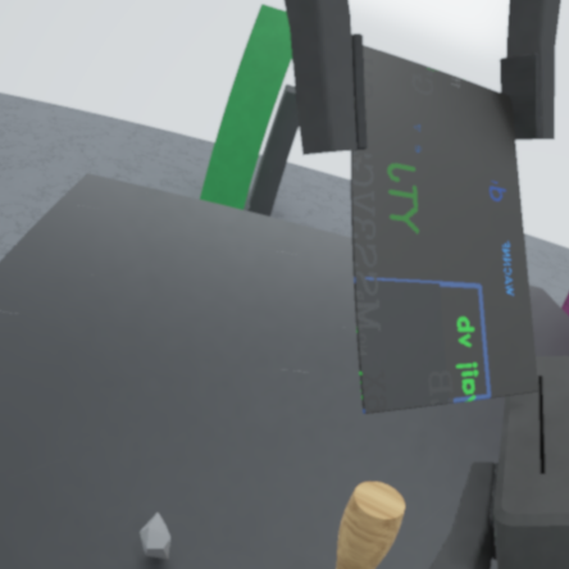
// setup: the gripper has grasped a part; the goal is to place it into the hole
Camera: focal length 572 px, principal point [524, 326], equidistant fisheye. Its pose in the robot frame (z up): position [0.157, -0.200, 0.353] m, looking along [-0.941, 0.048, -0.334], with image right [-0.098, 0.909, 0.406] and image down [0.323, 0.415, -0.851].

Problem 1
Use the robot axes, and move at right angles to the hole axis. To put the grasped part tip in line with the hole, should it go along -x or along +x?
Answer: -x
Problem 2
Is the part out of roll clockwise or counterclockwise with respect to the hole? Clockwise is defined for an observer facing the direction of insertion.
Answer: Clockwise
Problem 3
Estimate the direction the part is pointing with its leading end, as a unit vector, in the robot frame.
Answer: [0.38, 0.49, -0.79]
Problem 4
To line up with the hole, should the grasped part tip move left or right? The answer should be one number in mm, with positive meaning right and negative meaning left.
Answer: 19.5
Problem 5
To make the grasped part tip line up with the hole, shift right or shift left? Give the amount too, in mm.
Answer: 19.5 mm right
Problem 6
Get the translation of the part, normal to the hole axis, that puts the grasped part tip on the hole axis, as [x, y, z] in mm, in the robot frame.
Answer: [-13.4, 15.9, 7.7]
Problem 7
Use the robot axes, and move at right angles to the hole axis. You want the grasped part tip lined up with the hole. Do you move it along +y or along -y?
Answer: +y
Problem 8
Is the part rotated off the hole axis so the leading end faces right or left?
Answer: Right
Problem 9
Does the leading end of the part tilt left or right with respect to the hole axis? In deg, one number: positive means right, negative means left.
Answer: 2
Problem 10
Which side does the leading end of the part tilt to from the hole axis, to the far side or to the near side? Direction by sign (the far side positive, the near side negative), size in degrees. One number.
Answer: -23
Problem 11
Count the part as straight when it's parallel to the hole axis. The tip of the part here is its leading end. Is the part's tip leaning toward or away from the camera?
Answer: It's leaning toward the camera.
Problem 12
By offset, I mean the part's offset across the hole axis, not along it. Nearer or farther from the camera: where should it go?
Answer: farther
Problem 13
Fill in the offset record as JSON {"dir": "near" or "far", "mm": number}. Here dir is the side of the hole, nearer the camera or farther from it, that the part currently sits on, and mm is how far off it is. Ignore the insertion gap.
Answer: {"dir": "near", "mm": 10.6}
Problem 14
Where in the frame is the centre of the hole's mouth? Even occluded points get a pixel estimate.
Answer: [541, 416]
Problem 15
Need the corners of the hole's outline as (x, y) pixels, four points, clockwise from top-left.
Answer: [538, 376], [542, 376], [545, 471], [540, 471]
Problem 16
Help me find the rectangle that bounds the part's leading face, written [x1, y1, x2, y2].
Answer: [368, 392, 535, 413]
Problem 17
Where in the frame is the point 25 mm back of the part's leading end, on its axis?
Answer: [453, 297]
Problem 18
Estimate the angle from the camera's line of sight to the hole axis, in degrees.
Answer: 62
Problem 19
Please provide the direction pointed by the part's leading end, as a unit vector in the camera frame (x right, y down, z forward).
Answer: [0.09, 0.99, -0.07]
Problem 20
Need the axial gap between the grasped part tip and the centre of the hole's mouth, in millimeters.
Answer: 10.5
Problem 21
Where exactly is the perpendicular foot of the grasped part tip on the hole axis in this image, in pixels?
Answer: [540, 380]
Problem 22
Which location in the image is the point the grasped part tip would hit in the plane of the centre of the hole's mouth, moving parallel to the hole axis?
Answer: [465, 440]
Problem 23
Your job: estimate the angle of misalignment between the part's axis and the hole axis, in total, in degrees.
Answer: 23
